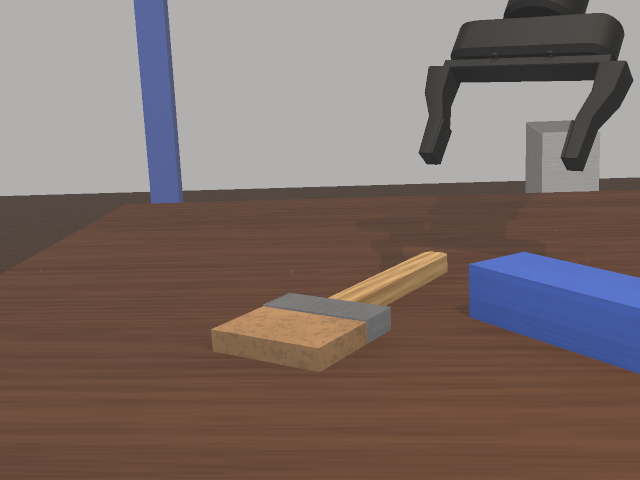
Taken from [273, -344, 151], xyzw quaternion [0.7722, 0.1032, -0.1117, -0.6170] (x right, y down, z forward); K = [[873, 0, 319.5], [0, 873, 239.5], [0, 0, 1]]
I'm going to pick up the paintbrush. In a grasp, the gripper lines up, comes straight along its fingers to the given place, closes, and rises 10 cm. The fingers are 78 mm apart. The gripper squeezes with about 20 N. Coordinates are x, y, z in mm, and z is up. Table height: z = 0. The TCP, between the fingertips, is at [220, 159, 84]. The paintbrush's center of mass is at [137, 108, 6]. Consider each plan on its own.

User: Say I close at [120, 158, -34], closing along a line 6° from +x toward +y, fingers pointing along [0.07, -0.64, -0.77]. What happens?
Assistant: A finger hits the paintbrush on the way in.

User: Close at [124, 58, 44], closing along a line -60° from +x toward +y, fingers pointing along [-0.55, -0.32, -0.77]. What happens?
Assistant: The fingers miss it, and close on air.

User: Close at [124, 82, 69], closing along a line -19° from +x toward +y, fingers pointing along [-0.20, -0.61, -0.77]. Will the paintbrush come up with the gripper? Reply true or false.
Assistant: false

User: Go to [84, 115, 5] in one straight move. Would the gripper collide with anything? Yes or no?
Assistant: Yes

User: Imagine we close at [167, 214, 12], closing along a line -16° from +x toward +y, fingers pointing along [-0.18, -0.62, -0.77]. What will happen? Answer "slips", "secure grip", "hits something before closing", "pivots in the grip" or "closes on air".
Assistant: secure grip

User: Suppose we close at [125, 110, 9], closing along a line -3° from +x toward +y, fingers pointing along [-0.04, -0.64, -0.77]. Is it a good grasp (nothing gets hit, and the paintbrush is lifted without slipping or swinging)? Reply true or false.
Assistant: true

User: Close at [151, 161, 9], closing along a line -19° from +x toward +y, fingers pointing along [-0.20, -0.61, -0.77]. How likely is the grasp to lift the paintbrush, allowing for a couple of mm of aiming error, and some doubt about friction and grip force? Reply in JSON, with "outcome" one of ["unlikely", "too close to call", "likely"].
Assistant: {"outcome": "likely"}
